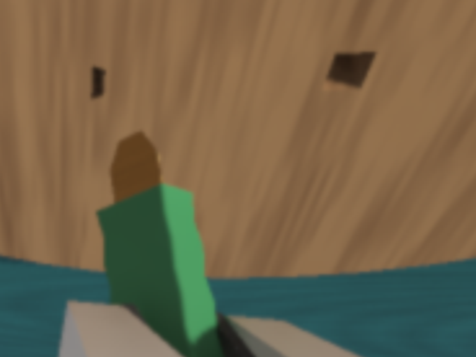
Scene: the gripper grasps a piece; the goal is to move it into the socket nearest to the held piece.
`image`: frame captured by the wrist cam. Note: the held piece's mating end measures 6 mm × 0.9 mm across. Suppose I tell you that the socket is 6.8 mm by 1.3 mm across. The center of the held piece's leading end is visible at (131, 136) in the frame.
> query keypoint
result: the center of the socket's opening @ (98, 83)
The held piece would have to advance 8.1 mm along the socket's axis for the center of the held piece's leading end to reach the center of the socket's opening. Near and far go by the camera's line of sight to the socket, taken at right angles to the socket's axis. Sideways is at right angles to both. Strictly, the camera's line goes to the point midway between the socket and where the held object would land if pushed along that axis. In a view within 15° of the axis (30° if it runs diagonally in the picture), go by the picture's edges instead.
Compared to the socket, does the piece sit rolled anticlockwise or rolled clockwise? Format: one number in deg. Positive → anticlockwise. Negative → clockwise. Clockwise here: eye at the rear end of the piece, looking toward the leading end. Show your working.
Across its leading end, its midline runs from (120, 141) to (142, 131)
Matched to the socket, that would run from (130, 142) to (132, 129)
So it's rolled about 42° clockwise
Final answer: -42
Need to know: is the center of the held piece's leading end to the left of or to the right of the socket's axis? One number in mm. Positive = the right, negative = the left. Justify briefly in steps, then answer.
Leading end at (131, 136), socket at (98, 83)
Gap along the axis ≈ 8.1 mm
Pushed straight in, it lands at (121, 69)
Its miss has a component of 25.1 px to the right
Scale that way ≈ 10.0 px/mm
Offset = 25.1 / 10.0 = 2.5 mm
Final answer: +2.5
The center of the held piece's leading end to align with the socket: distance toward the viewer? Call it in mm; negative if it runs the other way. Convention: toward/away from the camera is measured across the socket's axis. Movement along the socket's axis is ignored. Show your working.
Leading end at (131, 136), socket at (98, 83)
Gap along the axis ≈ 8.1 mm
Pushed straight in, it lands at (121, 69)
Its miss has a component of 10.9 px toward the viewer
Scale that way ≈ 5.16 px/mm
Offset = 10.9 / 5.16 = 2.1 mm
Final answer: -2.1
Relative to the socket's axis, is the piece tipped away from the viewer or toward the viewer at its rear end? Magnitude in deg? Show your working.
If it were straight, the piece would be seen about 60° from end-on
It's seen about 64° from end-on
Its rear end leans 64 - 60 = 4° away from the viewer, so its leading end points toward the viewer
Final answer: away, 4°
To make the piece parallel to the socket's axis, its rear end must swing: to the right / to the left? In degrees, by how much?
left, 1°
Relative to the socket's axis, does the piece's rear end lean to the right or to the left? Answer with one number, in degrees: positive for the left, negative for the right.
-1
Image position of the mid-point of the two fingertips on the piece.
(165, 333)
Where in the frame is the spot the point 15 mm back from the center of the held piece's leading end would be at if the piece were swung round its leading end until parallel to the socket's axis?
(152, 277)
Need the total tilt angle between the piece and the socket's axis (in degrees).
4°
